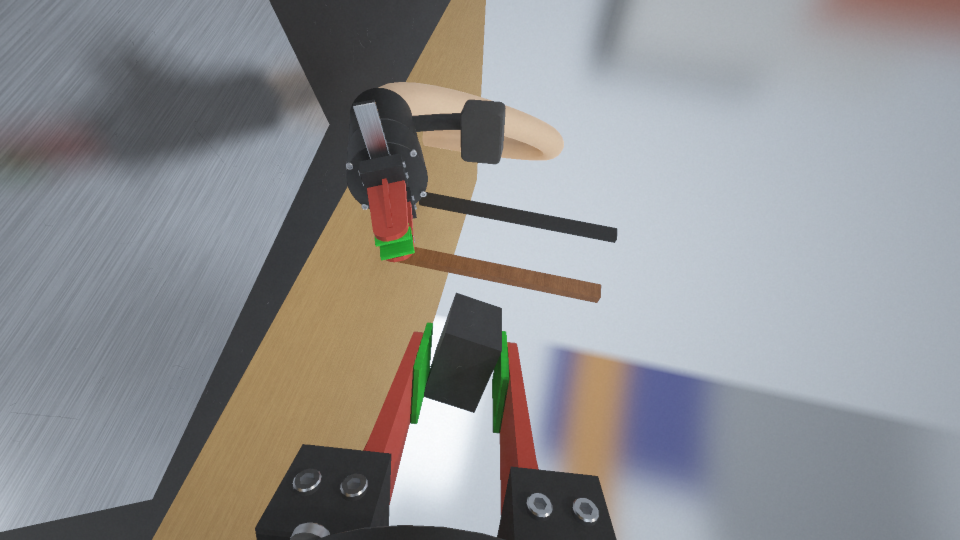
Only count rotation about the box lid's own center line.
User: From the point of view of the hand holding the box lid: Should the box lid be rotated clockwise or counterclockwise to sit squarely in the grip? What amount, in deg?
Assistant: 12.8 degrees counterclockwise
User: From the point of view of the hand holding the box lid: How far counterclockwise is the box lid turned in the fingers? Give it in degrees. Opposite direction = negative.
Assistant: -12.8
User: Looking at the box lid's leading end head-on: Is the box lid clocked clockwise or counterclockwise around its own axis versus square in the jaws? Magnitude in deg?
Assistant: 12.8 degrees counterclockwise
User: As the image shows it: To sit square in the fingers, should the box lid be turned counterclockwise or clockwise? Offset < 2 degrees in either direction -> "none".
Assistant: counterclockwise
